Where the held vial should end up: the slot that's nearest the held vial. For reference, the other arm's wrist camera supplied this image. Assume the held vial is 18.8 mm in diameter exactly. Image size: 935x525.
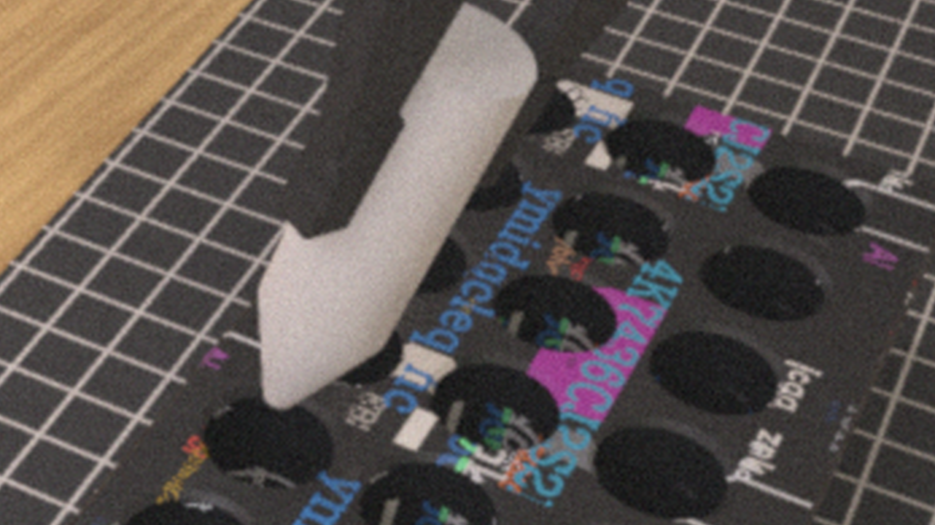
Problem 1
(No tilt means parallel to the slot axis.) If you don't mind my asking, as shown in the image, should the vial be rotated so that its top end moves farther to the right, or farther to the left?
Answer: Its top end should move 12° farther to the left.
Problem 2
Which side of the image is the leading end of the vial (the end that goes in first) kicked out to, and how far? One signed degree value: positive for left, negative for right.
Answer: 12°
